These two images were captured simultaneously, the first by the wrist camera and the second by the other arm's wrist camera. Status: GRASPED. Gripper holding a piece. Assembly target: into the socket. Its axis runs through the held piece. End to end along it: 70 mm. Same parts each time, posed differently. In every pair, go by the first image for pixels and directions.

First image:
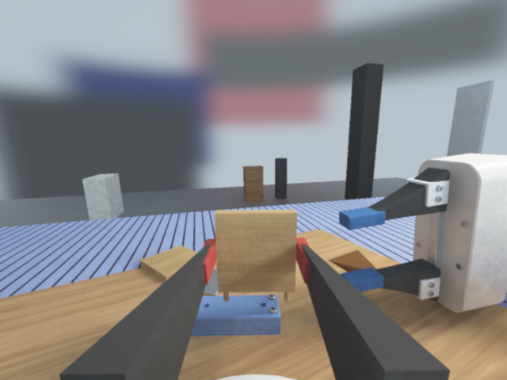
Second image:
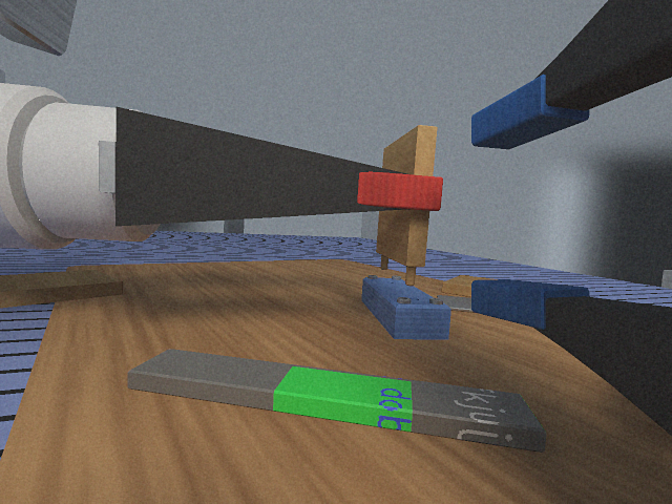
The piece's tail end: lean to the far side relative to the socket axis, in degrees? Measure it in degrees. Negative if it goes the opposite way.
0

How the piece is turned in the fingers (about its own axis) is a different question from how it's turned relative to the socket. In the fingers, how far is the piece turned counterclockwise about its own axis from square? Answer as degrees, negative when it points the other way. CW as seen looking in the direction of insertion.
0

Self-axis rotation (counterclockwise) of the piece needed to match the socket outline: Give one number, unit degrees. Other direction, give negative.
0

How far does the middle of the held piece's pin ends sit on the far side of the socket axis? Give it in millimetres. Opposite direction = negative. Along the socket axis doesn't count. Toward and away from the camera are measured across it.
-10.3

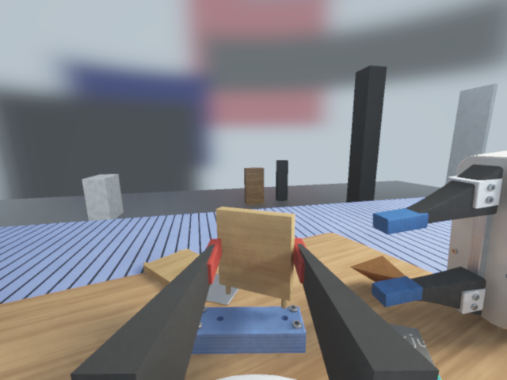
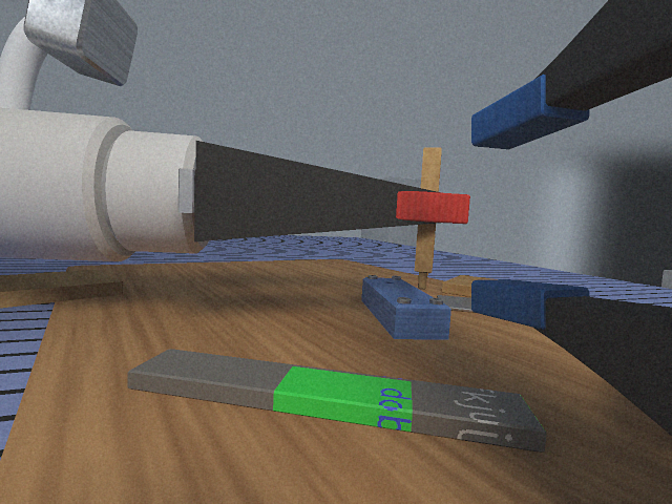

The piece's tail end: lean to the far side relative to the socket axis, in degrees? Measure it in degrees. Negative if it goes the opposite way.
0

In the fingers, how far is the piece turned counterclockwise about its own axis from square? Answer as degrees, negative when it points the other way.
-23

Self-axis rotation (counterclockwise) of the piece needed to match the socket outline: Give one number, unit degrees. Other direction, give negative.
23

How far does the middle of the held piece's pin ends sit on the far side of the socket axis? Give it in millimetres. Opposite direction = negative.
12.7
